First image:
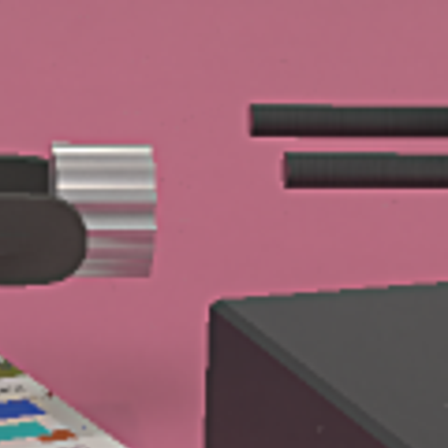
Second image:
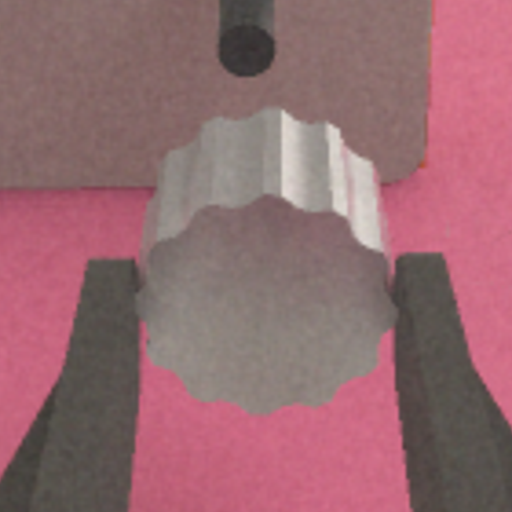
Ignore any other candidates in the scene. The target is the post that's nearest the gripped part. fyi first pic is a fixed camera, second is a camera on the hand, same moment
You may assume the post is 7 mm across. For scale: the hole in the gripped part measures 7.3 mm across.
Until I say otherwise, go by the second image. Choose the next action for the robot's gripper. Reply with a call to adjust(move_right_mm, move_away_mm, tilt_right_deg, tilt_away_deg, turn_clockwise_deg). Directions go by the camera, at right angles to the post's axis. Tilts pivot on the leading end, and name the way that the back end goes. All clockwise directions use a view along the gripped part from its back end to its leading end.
adjust(-2.2, -7.5, 1, 0, 0)
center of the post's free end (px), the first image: (285,170)
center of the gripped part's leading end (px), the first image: (148,210)
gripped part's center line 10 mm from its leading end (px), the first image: (95,210)
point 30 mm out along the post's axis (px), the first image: (129,170)
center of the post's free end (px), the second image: (246,51)
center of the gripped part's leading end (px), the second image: (266,215)
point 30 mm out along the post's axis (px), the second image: (245,170)
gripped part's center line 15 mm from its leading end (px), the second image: (265,292)
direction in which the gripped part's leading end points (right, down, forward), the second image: [0.01, -0.49, 0.87]
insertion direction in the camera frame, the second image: [0.00, -0.49, 0.87]
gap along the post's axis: 26.4 mm
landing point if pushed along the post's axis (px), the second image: (264,106)
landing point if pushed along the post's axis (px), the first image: (285,210)
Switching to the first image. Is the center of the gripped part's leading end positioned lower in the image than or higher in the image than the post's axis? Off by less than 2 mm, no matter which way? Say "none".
lower
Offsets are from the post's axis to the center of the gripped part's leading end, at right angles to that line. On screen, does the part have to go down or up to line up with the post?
Up
